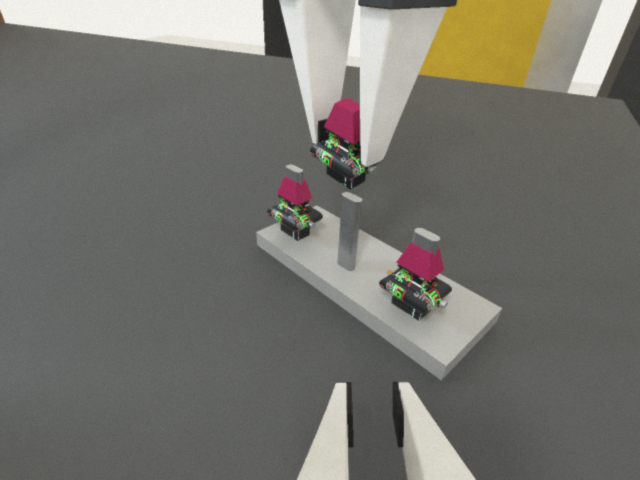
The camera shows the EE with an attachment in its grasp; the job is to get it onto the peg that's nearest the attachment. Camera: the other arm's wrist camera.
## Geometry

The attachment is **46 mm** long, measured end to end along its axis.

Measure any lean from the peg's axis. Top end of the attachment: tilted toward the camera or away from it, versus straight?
Toward

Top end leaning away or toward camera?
toward

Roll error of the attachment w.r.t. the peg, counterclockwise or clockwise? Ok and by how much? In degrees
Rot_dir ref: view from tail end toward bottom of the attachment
clockwise, 1°

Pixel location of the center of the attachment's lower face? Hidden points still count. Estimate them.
[345, 177]

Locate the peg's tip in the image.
[352, 197]

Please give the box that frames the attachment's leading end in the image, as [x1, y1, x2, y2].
[325, 165, 365, 190]

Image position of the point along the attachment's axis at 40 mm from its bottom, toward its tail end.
[349, 115]

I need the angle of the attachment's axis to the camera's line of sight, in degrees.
52°

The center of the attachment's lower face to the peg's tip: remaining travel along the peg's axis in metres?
0.013 m

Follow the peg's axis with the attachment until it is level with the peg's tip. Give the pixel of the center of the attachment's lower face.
[344, 196]
